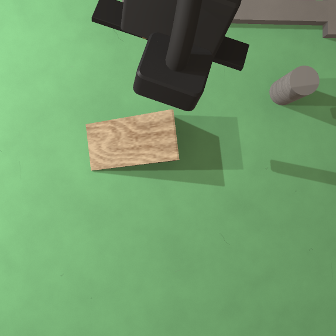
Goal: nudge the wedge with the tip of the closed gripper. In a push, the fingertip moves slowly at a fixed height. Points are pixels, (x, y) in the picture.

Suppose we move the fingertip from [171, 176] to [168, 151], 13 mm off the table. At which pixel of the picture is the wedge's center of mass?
[143, 140]

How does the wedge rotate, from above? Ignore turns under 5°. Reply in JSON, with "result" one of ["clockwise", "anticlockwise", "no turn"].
{"result": "anticlockwise"}
